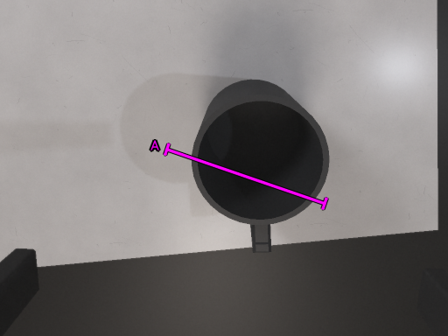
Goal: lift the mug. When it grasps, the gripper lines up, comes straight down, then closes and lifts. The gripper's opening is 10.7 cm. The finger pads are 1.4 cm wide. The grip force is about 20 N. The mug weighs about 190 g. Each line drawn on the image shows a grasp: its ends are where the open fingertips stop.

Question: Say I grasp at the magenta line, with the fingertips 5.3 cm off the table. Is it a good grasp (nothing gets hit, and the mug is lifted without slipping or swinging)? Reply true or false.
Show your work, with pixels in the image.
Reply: Open fingertips: (166, 149) and (324, 203)
Way in: clear.
The fingers overlap it by 2.2 cm from their tips.
Width at the pads: 7.1 cm
Once gripped, the pads press on it about 20° from head-on.
Weight: about 190 g
Center of mass: (255, 148), 1.3 cm horizontally from the middle of where it's gripped
The pads can hold that.
Answer: true
